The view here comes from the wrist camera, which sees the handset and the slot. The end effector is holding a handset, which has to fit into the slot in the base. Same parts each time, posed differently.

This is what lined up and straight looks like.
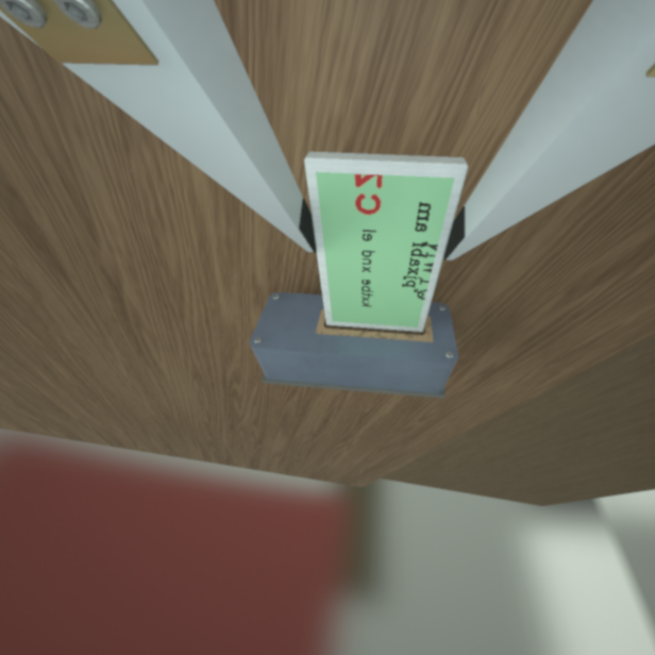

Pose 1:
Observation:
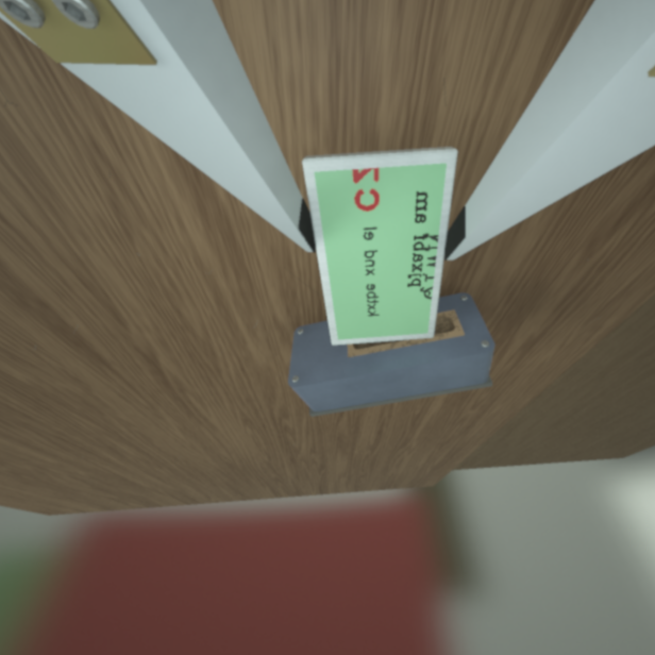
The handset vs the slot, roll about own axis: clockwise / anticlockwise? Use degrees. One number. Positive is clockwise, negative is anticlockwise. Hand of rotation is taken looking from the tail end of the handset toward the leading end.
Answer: 0

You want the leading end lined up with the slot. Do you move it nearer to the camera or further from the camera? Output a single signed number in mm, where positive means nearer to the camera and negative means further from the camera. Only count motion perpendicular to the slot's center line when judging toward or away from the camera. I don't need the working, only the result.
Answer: -5.6

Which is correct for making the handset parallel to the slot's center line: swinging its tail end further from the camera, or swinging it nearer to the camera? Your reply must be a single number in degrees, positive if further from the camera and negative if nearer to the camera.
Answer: -10

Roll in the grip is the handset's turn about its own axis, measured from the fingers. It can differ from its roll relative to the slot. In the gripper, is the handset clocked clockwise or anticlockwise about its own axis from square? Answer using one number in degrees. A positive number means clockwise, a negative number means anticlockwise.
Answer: -7

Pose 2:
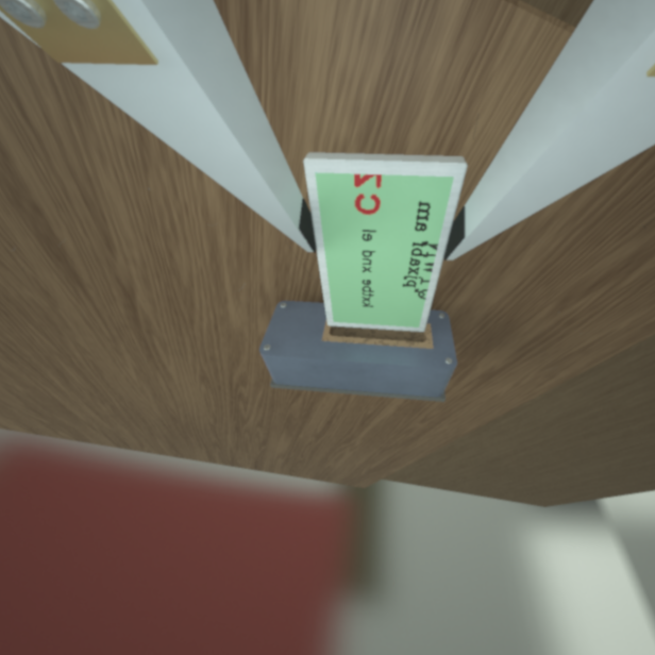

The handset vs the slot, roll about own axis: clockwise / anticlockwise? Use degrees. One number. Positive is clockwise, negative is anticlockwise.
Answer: 0

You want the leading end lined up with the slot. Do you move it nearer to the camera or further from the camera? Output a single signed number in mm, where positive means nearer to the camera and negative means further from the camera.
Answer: -2.8

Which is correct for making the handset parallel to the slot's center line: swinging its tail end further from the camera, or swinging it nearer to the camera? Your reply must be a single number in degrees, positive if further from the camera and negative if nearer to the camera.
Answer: 0

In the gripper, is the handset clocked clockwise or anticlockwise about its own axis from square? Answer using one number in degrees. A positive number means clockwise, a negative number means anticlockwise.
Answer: 0

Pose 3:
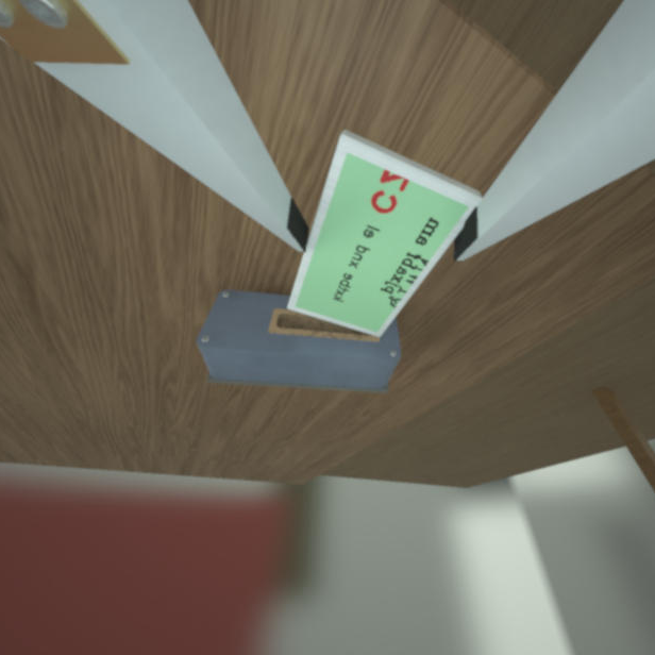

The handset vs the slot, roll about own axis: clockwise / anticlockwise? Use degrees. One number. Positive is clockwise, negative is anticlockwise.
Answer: 6

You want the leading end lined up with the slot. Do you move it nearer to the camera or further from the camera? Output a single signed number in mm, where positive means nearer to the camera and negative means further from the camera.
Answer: -5.4

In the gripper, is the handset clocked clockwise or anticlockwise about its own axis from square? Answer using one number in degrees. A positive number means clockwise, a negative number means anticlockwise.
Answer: 0

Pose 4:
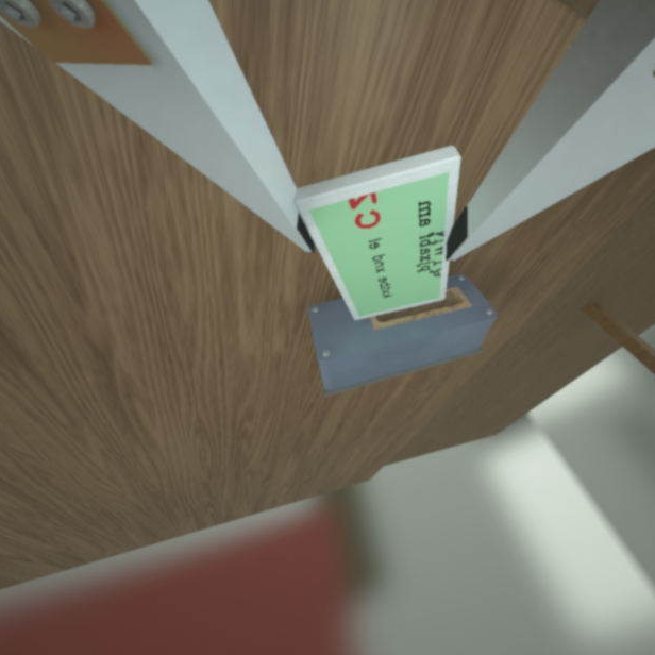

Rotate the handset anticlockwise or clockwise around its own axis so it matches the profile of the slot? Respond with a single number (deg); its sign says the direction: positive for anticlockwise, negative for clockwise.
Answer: 9

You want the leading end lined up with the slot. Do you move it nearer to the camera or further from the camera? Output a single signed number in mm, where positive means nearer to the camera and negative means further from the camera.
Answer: -10.2

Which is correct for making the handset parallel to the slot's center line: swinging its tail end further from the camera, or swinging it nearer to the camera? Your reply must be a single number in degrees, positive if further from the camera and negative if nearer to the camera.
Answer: 16

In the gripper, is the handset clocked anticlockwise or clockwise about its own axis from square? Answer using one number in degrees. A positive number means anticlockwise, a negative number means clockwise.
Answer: 14

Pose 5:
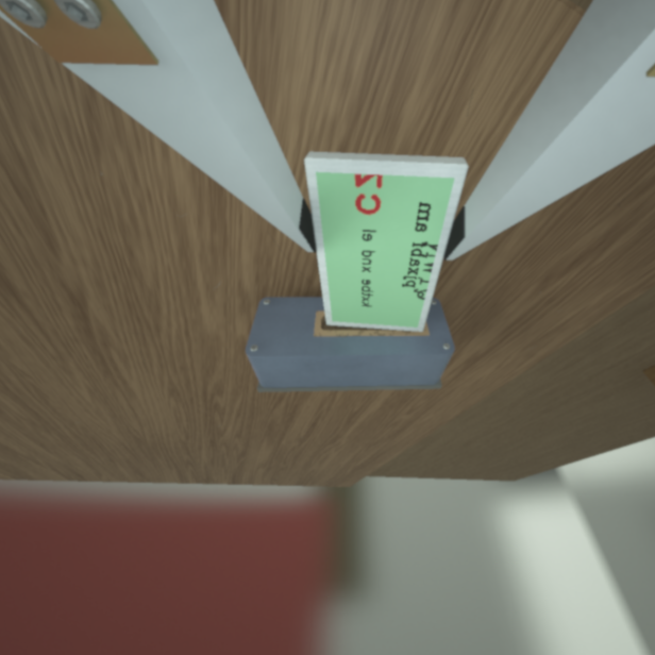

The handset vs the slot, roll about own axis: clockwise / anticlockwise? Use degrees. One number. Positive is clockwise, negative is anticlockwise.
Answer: 7

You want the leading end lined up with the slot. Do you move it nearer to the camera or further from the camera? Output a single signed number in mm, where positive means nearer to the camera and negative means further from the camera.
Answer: -1.8

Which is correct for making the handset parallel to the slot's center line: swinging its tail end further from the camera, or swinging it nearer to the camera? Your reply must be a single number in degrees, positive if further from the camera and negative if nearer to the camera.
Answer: 0

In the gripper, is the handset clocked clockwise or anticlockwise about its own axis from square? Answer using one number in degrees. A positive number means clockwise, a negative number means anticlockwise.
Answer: 0

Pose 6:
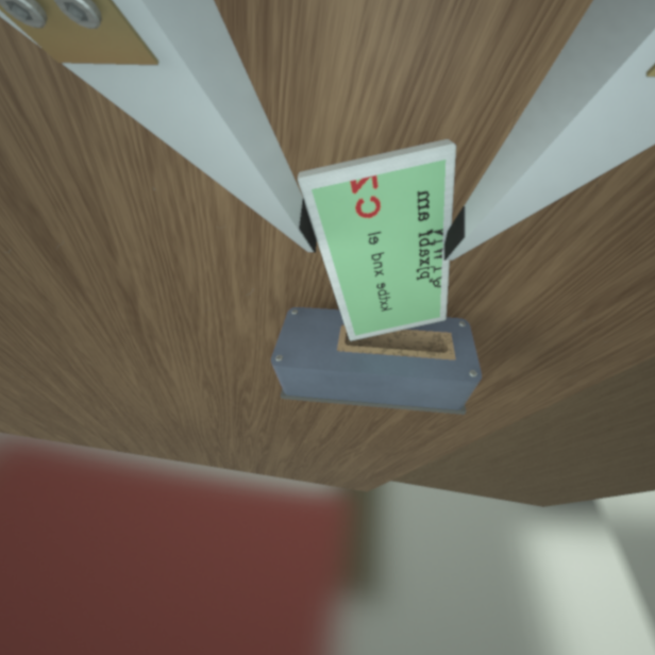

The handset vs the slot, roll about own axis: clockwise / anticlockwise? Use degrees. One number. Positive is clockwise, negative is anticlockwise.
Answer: -13

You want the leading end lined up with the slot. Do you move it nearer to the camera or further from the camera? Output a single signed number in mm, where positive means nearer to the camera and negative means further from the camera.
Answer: 6.0

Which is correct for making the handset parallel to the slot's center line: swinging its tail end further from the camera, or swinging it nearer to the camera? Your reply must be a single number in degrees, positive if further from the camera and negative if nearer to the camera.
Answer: 0

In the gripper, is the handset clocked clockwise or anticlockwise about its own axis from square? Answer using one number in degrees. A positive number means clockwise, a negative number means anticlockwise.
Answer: -13

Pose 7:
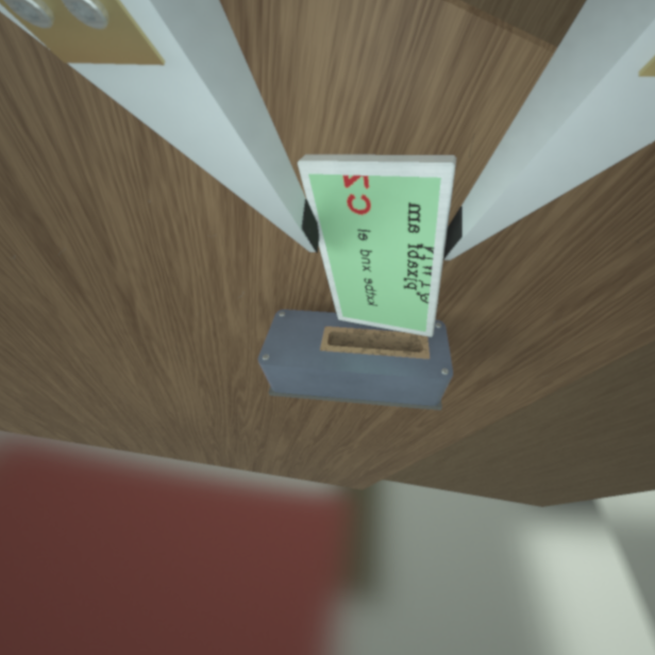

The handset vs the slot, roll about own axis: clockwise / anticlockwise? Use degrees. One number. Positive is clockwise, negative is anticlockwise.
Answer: 13

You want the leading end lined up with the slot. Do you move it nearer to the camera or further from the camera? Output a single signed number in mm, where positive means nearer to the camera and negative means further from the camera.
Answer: 1.9

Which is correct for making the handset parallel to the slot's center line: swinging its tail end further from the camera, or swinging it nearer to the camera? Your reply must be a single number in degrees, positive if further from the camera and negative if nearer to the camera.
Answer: 1

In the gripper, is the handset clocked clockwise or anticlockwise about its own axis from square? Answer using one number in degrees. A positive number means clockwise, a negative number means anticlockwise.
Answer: 13
